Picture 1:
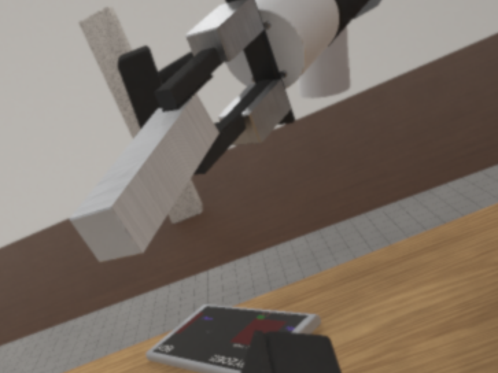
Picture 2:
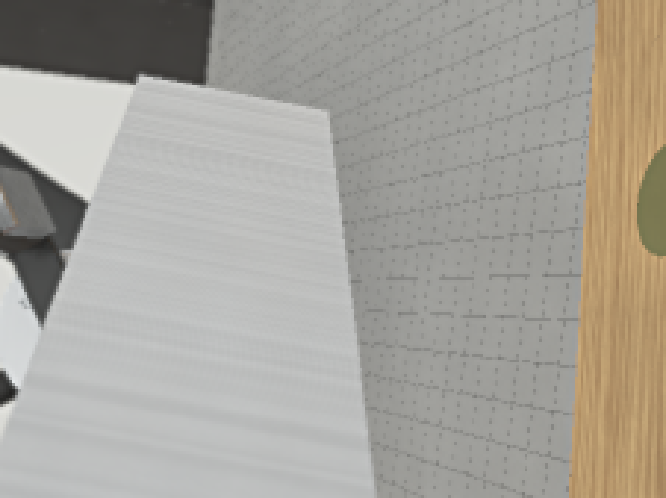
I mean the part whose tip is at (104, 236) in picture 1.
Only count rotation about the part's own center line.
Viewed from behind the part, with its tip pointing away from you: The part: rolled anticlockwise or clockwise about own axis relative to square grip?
clockwise

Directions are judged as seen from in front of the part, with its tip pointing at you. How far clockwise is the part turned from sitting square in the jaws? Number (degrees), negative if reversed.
-8

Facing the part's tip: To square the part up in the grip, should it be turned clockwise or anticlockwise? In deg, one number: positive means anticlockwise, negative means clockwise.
-8

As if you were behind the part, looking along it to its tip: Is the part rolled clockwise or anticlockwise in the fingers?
clockwise
